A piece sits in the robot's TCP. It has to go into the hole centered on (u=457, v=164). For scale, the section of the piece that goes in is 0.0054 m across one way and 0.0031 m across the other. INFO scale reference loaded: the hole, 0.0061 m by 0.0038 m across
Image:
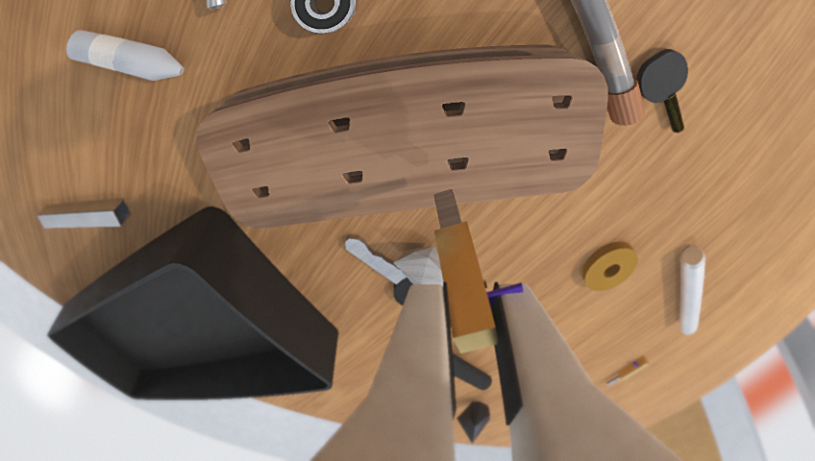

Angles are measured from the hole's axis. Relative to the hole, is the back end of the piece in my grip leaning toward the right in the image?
Yes

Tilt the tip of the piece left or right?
Right

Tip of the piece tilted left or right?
Left

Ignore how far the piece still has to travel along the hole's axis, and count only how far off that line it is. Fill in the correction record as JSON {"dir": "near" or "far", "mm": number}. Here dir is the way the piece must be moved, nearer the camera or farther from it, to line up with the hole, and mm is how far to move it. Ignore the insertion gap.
{"dir": "near", "mm": 2}

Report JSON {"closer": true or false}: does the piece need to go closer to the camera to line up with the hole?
{"closer": true}

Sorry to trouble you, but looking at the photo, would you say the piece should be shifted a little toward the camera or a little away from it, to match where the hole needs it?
toward

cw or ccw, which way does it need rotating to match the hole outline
cw

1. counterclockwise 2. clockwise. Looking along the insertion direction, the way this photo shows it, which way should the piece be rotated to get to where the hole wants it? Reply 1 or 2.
2

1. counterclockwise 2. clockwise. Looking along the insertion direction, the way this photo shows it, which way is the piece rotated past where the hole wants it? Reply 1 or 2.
1

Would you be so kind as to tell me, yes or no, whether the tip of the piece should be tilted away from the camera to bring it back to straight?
Yes

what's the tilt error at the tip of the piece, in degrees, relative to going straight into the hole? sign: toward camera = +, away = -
+4.9°

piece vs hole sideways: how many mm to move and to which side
6 mm, right

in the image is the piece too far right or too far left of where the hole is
too far left
